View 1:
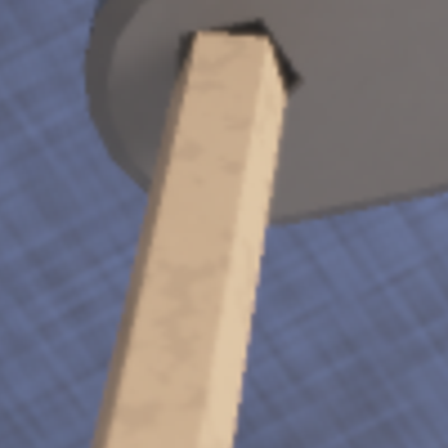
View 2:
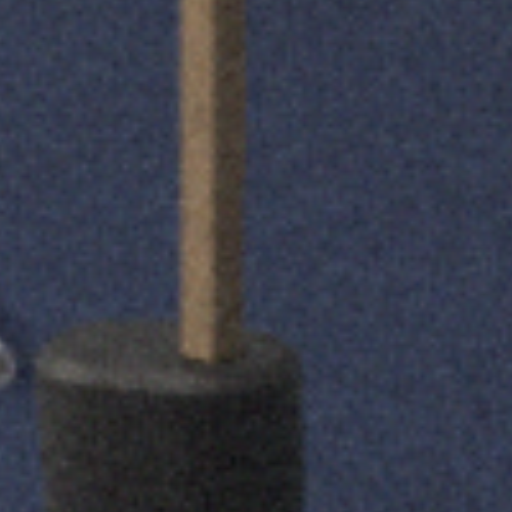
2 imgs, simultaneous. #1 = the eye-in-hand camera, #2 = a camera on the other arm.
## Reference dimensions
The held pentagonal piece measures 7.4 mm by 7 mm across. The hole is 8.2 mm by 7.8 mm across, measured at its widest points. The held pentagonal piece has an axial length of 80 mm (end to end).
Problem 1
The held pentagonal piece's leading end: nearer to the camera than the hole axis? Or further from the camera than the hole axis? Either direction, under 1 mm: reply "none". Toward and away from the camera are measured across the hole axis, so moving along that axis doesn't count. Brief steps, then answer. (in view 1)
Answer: View 1: tip at x=230, y=76, hole at x=233, y=75
View 2: tip at x=212, y=352, hole at x=211, y=354
Let g be the gap along the axis, d the offset away from view 1's camera, and s the offset to the right in view 1
s ≈ -0.2 mm
In view 1 it looks 0.1 mm out along the axis: 0.46 g + 0.89 d = 0.1
In view 2 it looks 0.3 mm out along the axis: 0.95 g + 0.24 d + 0.2 s = 0.3
Solving: g = 0.4 mm, d = -0.1 mm
Answer: none
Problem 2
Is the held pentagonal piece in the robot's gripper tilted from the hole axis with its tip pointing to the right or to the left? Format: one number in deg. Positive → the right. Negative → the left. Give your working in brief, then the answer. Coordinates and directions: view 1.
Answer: Tip at x=230, y=76
30 mm back along its center line: x=182, y=326
If it were straight, that would be at x=204, y=321
The difference has a component of 21.6 px to the left
At about 17.84 px/mm, that's 21.6 / 17.84 = 1.2 mm
Its tail end leans asin(1.2 / 30) = 2° that way, so its tip points to the right
Answer: +2
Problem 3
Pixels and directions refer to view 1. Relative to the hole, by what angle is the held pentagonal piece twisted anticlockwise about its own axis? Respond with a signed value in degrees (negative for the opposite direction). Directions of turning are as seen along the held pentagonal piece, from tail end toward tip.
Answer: -17
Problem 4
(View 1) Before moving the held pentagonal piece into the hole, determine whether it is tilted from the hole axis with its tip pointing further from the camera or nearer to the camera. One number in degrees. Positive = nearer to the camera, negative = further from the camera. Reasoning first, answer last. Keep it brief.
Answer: Tip at x=230, y=76
30 mm back along its center line: x=182, y=326
If it were straight, that would be at x=204, y=321
The difference has a component of 7.6 px further from the camera
At about 15.09 px/mm, that's 7.6 / 15.09 = 0.5 mm
Its tail end leans asin(0.5 / 30) = 1° that way, so its tip points nearer to the camera
Answer: +1
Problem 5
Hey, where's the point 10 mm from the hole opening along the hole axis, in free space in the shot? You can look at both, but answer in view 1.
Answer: x=226, y=148
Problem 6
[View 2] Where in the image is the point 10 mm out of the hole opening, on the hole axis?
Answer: x=208, y=275
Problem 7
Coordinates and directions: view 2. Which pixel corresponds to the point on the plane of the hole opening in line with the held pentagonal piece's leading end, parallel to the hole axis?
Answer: x=212, y=354
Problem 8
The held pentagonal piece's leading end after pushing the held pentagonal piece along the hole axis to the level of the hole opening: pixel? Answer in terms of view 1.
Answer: x=230, y=74
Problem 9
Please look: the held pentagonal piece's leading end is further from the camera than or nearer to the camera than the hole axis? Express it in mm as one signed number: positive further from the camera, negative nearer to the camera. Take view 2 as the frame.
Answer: -0.2
